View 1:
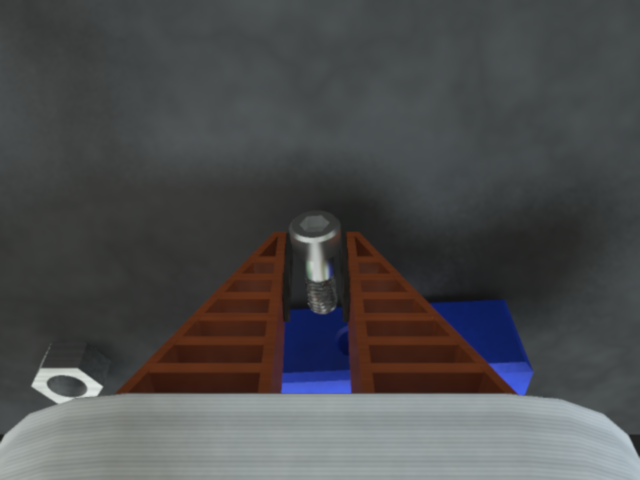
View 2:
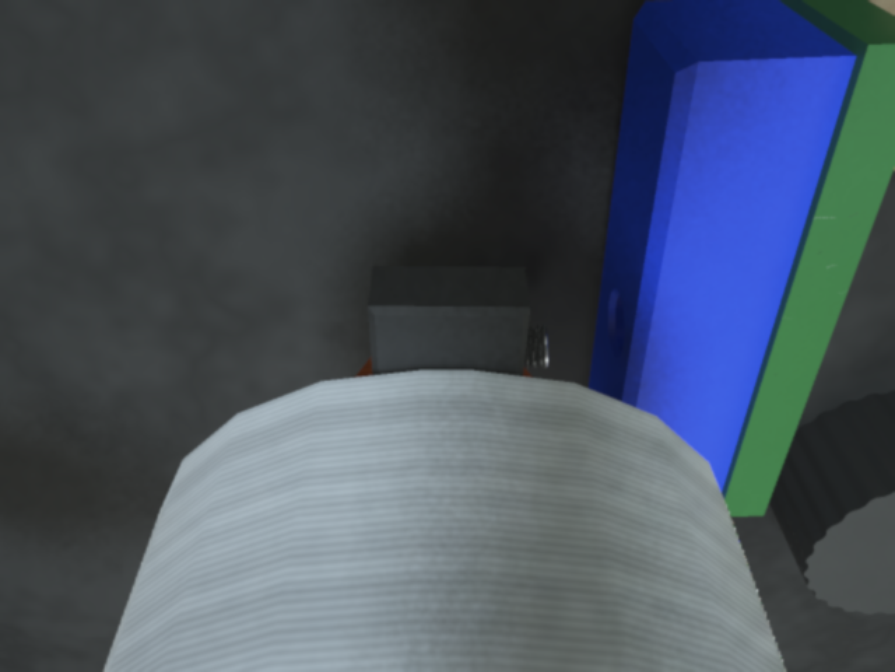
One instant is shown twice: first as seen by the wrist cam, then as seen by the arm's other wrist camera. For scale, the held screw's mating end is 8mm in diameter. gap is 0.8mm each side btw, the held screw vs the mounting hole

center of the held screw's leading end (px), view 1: (323, 303)
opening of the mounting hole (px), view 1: (355, 340)
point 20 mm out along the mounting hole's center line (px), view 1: (355, 291)
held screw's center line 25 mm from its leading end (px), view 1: (315, 231)
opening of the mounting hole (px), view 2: (615, 323)
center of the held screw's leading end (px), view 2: (546, 346)
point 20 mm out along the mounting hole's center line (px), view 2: (494, 328)
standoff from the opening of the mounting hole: 10 mm
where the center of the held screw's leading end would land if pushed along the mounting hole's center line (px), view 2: (604, 344)
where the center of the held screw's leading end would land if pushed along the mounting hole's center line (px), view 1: (324, 328)

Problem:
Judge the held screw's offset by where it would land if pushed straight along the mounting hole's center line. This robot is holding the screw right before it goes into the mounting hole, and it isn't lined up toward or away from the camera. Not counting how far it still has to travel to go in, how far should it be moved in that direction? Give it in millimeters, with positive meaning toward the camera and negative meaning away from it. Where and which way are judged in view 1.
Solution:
+5 mm

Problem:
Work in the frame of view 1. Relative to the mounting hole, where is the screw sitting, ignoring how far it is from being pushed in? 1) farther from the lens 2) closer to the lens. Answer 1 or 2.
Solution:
1

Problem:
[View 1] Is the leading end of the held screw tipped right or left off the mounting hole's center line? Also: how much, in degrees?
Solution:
right, 3°

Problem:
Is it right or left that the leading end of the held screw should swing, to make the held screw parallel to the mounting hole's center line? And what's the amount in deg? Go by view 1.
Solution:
left, 3°

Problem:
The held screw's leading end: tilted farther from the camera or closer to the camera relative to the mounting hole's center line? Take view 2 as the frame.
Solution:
closer

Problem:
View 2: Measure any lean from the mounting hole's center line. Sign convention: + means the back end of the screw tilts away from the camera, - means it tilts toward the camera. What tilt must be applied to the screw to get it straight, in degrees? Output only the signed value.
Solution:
-3
